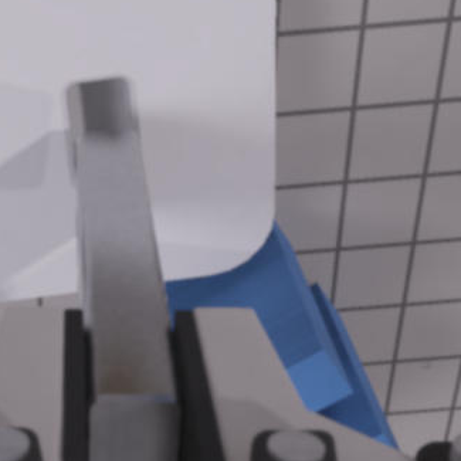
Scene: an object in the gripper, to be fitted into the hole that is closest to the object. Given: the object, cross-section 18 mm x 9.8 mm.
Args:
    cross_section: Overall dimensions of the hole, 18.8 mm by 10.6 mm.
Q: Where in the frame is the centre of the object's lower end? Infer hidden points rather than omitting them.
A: (106, 183)
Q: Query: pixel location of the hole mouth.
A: (102, 135)
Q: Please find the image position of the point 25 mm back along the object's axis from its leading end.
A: (113, 253)
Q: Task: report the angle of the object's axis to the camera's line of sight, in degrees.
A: 23
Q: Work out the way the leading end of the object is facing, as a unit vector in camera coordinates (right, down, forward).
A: [0.01, -0.53, 0.85]
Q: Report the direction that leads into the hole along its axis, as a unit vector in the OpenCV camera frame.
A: [-0.04, -0.61, 0.79]
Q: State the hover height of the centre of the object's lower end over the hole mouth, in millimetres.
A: 10.4
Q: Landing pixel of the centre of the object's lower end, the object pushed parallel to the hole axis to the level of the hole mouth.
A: (102, 154)
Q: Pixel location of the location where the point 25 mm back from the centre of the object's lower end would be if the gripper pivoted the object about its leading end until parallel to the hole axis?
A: (120, 267)
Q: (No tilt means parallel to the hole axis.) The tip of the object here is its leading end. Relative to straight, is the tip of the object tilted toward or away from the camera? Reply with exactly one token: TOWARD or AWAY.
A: AWAY
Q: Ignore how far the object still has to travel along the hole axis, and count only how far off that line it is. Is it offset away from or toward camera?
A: Away
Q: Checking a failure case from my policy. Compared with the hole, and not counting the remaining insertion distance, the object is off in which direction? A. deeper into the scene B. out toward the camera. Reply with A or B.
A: A
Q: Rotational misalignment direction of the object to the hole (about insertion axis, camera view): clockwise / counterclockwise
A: clockwise
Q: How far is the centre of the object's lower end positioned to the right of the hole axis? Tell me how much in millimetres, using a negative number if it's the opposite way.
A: -0.6
